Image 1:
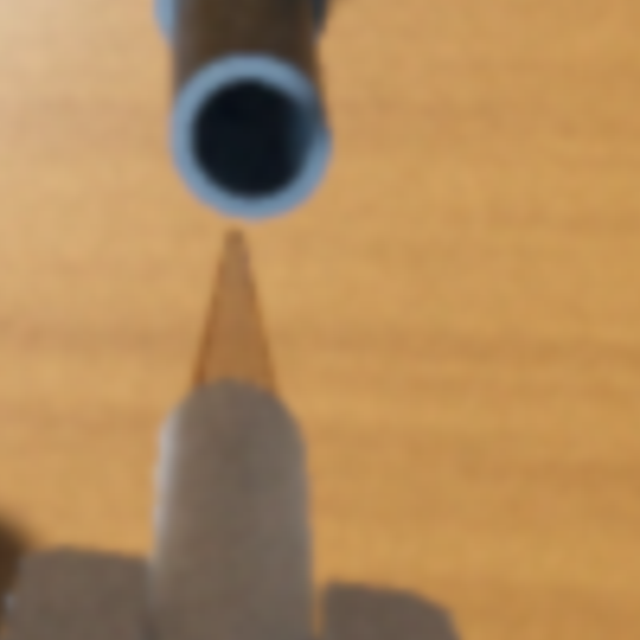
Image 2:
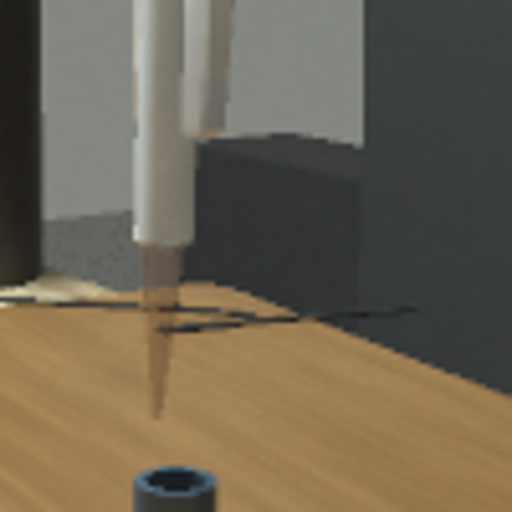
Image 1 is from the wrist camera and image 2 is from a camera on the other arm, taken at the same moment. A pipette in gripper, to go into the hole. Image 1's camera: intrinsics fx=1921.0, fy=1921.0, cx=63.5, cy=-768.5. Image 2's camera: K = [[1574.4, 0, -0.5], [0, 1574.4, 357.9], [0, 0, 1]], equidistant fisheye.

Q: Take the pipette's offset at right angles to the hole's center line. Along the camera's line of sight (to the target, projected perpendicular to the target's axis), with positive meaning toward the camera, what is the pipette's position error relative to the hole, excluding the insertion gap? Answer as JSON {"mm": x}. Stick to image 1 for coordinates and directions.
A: {"mm": -2.9}

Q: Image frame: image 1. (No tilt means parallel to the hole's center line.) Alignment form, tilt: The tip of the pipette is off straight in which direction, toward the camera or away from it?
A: The tip is off straight by 3° away from the camera.

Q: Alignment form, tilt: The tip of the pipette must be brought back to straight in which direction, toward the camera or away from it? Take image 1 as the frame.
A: The tip must be brought back 3° toward the camera.

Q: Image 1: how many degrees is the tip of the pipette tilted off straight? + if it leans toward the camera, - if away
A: -3°

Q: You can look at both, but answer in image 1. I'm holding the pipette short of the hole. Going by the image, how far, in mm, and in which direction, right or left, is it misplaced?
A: 1.8 mm, left
